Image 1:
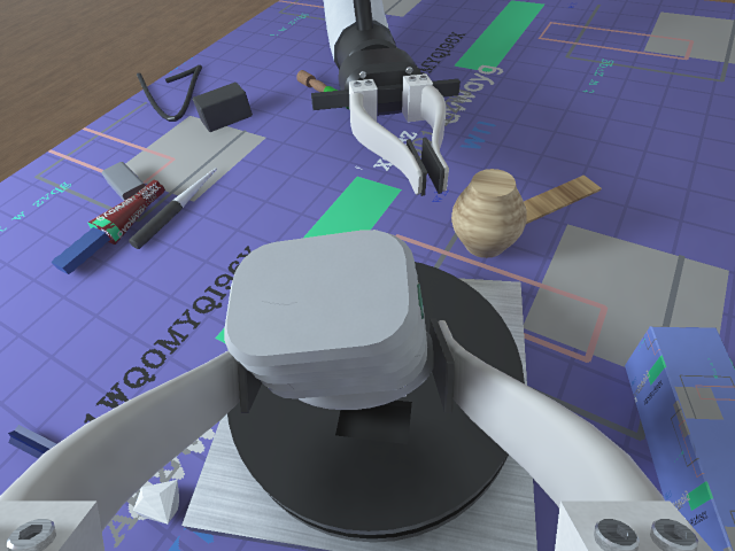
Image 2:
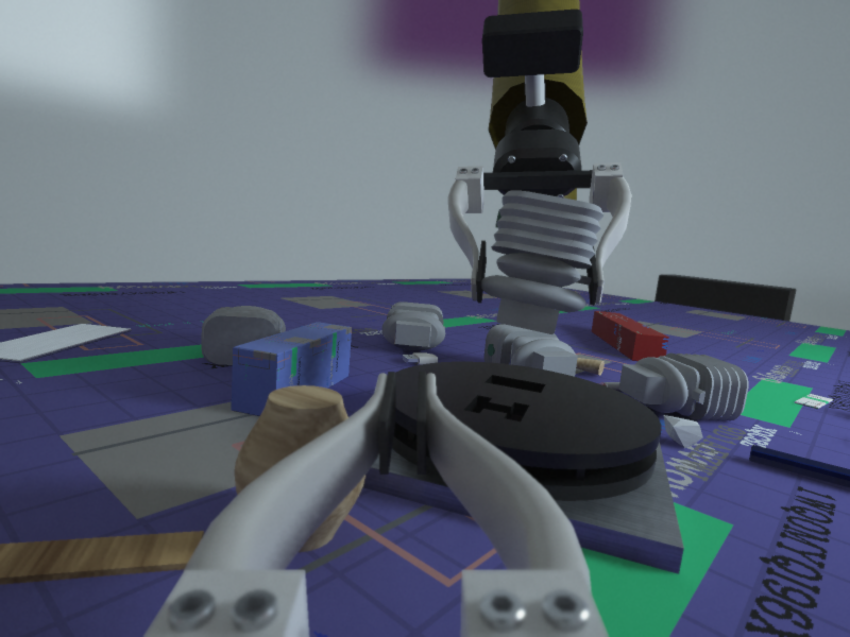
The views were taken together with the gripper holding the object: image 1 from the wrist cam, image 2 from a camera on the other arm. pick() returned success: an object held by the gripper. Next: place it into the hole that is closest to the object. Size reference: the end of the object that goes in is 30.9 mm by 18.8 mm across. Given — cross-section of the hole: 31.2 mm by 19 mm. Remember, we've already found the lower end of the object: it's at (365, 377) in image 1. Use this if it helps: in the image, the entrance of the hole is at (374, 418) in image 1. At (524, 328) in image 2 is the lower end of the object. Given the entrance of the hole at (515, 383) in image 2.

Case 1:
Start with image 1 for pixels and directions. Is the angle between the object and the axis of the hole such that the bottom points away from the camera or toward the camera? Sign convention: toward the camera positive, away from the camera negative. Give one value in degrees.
-6.4
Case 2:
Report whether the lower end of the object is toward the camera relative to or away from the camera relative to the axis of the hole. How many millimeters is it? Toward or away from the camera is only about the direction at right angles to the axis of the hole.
away, 2.8 mm
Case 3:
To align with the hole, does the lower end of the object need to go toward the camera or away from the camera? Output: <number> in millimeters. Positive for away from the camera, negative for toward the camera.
-2.8
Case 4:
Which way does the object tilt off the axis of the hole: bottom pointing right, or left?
right
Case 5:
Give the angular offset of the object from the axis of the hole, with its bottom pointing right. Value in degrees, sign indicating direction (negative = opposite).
+6.9
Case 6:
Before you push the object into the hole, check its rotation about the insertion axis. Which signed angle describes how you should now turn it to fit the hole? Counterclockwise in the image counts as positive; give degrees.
-9.3°
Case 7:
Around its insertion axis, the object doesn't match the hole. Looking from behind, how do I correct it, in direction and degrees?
Clockwise by 9.3°
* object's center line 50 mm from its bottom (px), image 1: (333, 320)
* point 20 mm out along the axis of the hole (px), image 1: (370, 398)
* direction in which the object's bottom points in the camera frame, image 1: [0.19, 0.53, 0.83]
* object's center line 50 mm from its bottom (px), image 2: (544, 238)
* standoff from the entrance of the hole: 32.4 mm
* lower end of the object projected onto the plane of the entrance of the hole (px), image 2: (517, 384)
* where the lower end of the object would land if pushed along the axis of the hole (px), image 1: (372, 412)
